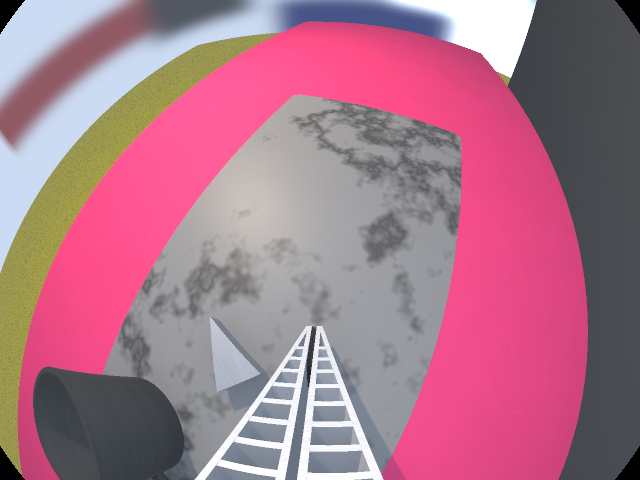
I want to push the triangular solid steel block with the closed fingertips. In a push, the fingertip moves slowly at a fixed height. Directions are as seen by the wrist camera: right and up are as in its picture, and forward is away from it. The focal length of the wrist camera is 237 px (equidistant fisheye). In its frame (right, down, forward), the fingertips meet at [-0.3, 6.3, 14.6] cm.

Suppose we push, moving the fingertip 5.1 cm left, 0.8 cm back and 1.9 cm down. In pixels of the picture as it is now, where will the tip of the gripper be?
[239, 362]

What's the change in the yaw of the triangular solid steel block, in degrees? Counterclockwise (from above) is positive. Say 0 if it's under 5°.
-46

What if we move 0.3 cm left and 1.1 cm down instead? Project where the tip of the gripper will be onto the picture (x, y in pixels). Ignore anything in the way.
[310, 351]

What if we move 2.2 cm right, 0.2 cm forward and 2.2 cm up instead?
[348, 302]

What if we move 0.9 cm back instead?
[314, 341]
